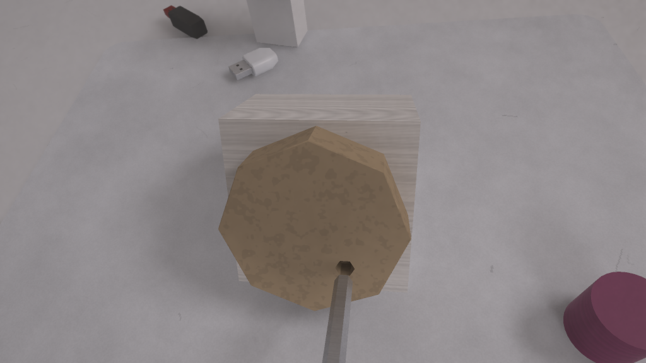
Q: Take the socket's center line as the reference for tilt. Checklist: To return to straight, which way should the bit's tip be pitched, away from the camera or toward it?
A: The tip should be pitched 5° away from the camera.
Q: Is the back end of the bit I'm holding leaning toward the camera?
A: No.
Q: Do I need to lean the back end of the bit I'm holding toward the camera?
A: Yes.
